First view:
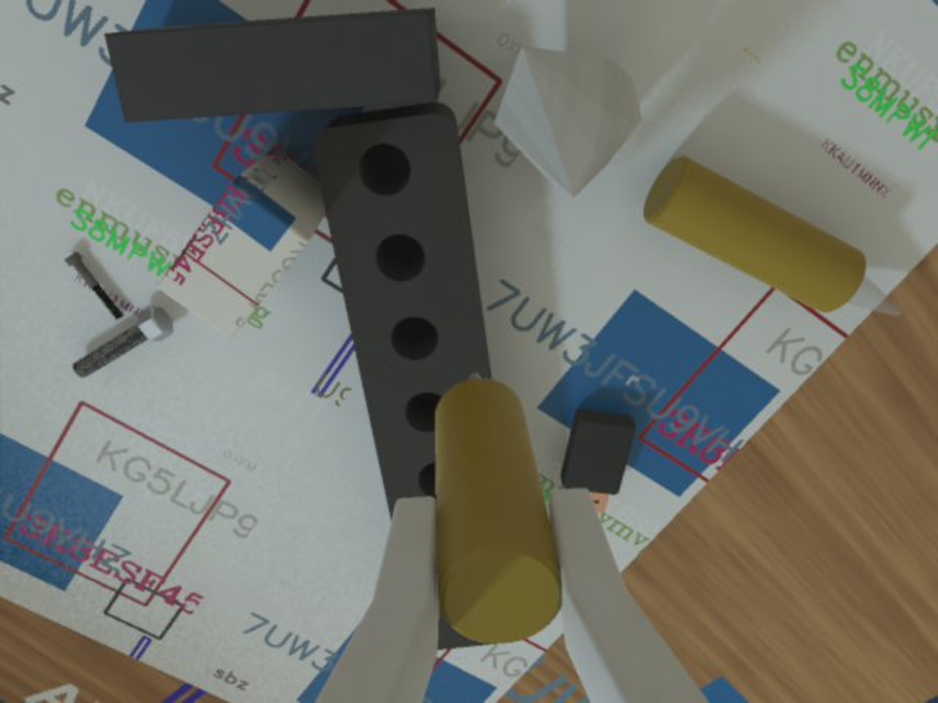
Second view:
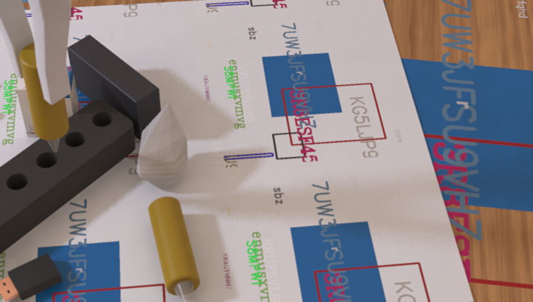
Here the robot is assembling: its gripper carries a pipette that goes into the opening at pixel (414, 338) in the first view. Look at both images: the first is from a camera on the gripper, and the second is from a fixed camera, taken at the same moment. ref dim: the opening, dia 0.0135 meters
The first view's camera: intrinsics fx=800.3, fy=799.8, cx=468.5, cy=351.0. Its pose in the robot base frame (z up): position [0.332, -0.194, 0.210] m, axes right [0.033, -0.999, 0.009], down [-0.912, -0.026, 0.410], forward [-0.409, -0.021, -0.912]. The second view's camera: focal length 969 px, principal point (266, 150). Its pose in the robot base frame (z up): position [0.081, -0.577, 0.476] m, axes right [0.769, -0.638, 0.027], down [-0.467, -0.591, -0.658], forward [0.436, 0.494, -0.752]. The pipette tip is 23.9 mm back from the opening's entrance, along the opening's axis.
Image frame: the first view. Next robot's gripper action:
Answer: Swing the pipette's rear end 2 degrees left, pivoting on its leading end. Shift the pipette 17 mm left. Then guide it straight in.
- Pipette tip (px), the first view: (474, 376)
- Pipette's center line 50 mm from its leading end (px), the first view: (487, 484)
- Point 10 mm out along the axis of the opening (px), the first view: (412, 353)
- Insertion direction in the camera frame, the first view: [-0.01, -0.41, 0.91]
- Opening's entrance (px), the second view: (46, 160)
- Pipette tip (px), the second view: (55, 151)
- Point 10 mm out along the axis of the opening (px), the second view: (44, 149)
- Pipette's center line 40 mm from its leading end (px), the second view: (47, 107)
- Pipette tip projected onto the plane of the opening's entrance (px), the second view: (60, 175)
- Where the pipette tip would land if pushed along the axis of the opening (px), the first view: (473, 340)

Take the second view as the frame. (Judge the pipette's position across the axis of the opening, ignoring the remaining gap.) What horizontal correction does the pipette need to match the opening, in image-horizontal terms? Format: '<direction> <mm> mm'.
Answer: left 6 mm
